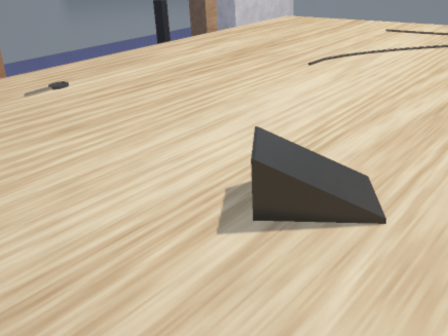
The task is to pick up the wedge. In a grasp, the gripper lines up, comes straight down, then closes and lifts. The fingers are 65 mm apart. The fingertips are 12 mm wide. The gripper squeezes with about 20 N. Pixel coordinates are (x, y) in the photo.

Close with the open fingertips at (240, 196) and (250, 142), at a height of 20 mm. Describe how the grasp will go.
It's held firmly, and lifts cleanly.
